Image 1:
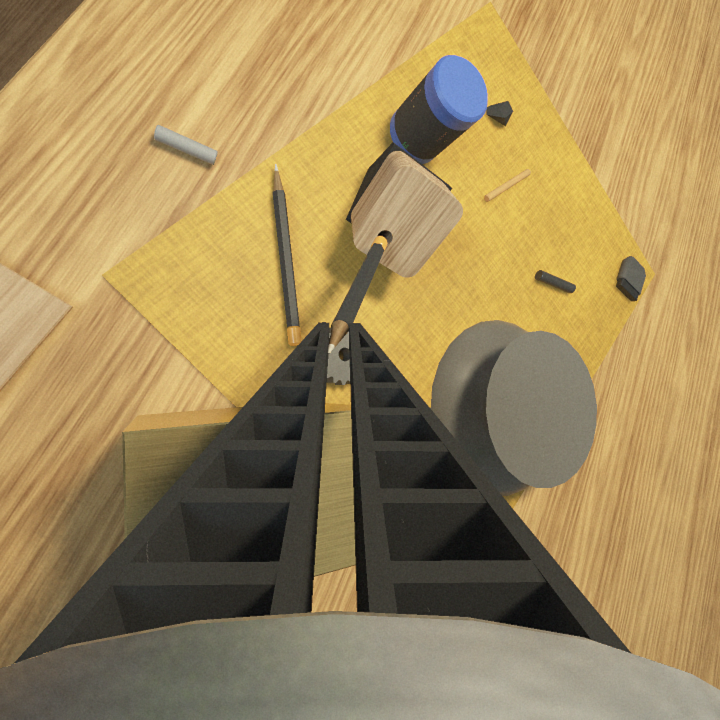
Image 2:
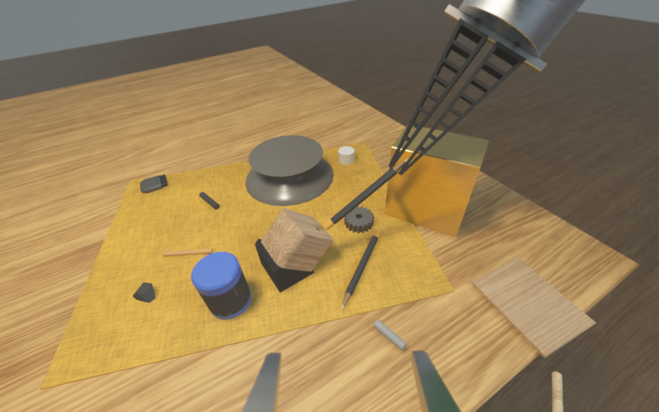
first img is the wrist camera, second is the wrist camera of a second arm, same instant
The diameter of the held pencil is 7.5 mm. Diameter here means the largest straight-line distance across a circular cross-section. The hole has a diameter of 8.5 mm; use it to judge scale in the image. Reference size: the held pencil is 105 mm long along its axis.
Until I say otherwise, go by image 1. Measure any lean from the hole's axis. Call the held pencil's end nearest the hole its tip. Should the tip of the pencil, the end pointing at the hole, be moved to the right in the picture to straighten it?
No

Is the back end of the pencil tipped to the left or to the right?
left

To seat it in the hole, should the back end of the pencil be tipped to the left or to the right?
right

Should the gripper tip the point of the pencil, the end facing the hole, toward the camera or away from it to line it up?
Toward the camera

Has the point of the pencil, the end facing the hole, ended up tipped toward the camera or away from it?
Away from it

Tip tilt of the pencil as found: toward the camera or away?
As found, the tip is tilted 5° away from the camera.

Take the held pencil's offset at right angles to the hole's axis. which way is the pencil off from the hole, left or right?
left

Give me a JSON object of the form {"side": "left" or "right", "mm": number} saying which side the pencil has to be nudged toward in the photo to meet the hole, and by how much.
{"side": "right", "mm": 2.7}

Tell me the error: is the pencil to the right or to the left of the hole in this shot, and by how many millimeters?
To the left, 2.7 millimeters
